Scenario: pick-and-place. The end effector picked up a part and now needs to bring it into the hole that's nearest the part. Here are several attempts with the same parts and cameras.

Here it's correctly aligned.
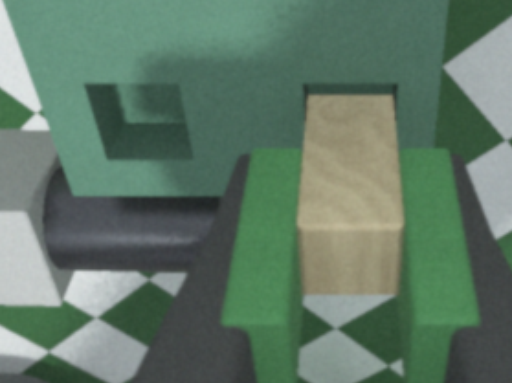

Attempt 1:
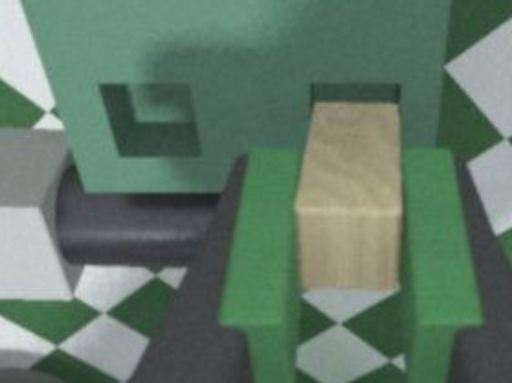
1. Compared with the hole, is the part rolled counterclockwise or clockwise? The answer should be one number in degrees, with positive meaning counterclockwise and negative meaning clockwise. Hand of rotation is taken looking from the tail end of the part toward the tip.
0
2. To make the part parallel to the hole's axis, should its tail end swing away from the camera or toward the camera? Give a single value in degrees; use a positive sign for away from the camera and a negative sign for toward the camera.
7
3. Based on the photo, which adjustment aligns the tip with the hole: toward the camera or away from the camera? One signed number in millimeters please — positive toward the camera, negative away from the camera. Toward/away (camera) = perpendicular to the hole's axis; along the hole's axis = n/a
0.1
